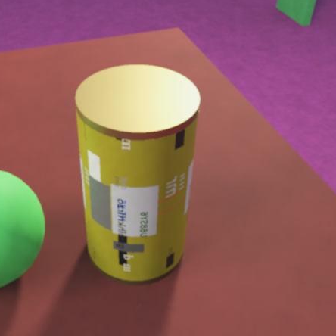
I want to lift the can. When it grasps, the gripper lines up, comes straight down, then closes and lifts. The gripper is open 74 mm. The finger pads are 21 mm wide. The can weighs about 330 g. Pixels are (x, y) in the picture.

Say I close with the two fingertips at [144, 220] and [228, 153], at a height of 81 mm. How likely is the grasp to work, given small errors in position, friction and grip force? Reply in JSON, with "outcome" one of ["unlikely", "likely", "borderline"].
{"outcome": "unlikely"}
